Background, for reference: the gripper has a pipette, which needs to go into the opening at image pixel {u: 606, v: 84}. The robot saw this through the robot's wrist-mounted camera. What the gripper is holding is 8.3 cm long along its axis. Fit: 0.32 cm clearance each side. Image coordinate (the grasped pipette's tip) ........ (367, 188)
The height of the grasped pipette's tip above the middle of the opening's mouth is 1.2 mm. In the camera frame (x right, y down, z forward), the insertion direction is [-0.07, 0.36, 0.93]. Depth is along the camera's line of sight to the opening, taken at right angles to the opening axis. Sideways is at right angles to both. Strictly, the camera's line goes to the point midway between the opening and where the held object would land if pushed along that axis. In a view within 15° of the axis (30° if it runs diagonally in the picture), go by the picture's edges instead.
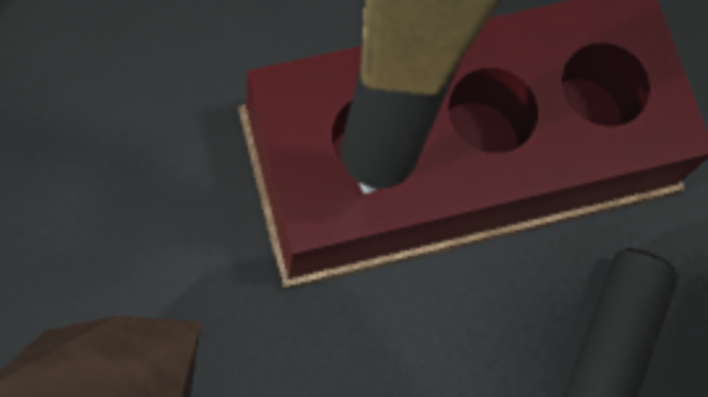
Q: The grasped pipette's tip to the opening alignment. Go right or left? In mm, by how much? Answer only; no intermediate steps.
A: right, 25.8 mm
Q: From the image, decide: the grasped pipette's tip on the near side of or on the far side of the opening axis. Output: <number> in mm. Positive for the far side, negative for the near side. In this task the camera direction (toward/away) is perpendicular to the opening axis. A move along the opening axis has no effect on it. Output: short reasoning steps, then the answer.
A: Leading end at (367, 188), opening at (606, 84)
Gap along the axis ≈ 1.2 mm
Pushed straight in, it lands at (366, 190)
Its miss has a component of 210.9 px to the near side
Scale that way ≈ 5.54 px/mm
Offset = 210.9 / 5.54 = 38.1 mm
Final answer: -38.1
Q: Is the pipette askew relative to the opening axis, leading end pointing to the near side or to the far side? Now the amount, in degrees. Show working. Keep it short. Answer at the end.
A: Leading end at (367, 188)
30 mm back along its center line: (387, 129)
If it were straight, that would be at (386, 131)
The difference has a component of 1.7 px to the far side
At about 6.63 px/mm, that's 1.7 / 6.63 = 0.3 mm
Its upper end leans asin(0.3 / 30) = 1° that way, so its leading end points to the near side
Final answer: near side, 1°
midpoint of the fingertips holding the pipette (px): (406, 4)
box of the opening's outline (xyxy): [562, 42, 650, 126]
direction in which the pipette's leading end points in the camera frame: [-0.07, 0.37, 0.93]
